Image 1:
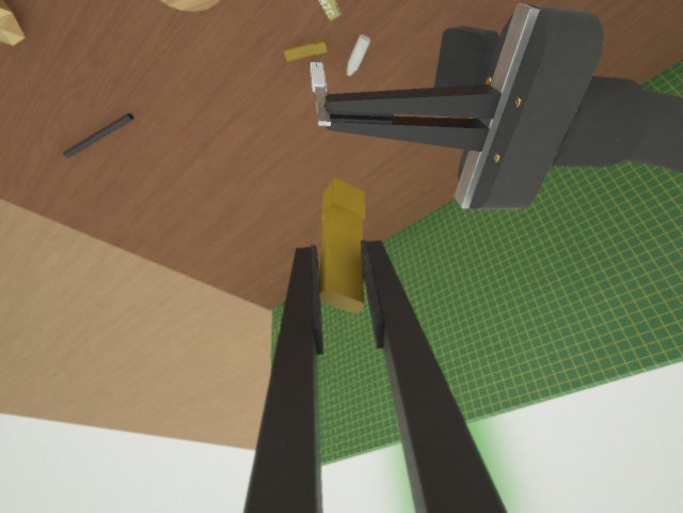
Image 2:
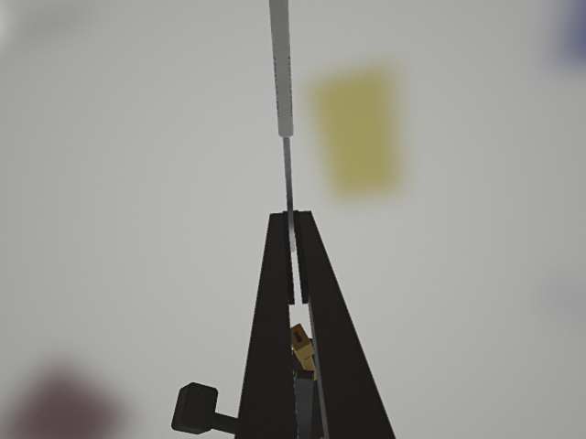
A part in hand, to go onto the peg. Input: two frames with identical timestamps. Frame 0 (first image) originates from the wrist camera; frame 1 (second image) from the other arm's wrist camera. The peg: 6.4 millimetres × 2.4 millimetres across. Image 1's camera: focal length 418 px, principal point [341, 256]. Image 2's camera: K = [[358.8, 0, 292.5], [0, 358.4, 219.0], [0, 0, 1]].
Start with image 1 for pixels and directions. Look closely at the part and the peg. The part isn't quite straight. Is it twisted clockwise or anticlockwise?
clockwise
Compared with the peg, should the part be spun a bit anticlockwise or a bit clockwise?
anticlockwise
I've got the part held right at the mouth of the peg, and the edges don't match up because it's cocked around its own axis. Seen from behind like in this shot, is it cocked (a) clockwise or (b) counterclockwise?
a
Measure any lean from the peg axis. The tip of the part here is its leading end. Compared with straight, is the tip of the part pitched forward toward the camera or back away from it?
The tip is pitched forward toward the camera.
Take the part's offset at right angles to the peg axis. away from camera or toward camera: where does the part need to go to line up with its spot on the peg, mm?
toward camera, 1.1 mm
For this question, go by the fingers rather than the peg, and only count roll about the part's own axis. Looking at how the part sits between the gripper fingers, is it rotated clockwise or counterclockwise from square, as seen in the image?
Clockwise
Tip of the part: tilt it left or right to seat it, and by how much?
Left by 6.9°
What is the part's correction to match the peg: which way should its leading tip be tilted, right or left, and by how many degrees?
Left, 6.9 degrees
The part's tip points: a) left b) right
b
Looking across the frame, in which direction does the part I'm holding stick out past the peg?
To the right.
